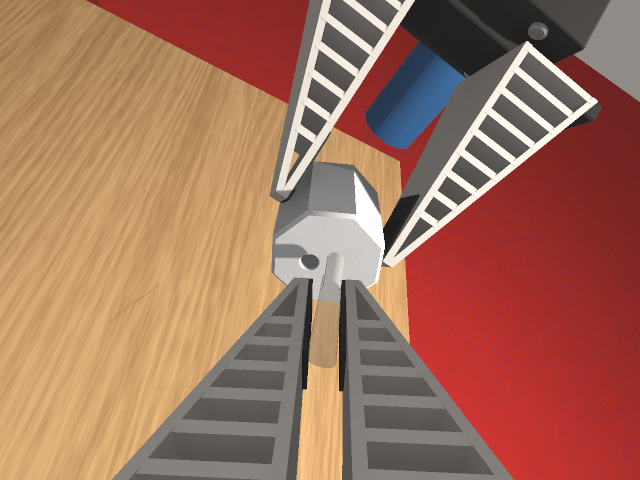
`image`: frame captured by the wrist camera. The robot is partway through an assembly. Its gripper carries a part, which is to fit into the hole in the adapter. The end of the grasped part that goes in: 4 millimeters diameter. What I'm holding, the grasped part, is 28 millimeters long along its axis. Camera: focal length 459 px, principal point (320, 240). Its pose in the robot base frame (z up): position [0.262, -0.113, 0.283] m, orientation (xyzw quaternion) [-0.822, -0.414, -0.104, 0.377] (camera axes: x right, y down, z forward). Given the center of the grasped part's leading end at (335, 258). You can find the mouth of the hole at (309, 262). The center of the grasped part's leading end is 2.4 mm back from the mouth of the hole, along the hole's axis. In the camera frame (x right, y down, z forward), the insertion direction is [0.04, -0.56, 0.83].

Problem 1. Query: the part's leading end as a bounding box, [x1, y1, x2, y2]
[327, 252, 344, 263]
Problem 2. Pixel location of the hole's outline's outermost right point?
(318, 262)
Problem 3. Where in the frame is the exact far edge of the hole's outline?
(309, 269)
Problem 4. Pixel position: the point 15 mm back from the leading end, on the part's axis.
(328, 307)
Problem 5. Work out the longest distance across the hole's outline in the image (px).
18
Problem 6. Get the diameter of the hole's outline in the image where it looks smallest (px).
15
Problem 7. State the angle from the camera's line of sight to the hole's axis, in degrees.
37
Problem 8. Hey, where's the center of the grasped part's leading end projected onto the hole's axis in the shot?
(308, 268)
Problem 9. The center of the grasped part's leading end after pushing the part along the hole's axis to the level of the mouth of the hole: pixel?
(335, 252)
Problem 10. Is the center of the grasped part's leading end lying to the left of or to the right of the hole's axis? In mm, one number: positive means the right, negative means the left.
6.3
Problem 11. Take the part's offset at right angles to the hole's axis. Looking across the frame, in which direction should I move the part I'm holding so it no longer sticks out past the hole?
To the left.
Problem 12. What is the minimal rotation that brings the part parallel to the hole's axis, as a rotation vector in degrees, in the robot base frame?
[-9, -6, -1]
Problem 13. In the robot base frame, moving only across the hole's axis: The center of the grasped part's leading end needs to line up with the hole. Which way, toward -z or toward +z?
-z
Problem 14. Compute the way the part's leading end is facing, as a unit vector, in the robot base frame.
[-0.54, 0.84, -0.07]
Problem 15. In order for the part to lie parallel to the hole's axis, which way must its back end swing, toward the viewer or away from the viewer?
toward
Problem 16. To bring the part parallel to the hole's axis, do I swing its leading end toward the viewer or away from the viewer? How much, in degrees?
10 degrees away
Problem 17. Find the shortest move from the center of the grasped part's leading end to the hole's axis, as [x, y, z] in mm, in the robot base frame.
[-2.5, -3.4, -5.9]
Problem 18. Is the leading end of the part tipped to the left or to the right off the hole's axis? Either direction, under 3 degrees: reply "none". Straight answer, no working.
right
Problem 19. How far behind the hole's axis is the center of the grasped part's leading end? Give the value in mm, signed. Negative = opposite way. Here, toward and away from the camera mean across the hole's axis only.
-3.5
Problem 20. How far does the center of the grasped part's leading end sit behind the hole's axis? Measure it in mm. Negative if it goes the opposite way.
-3.5
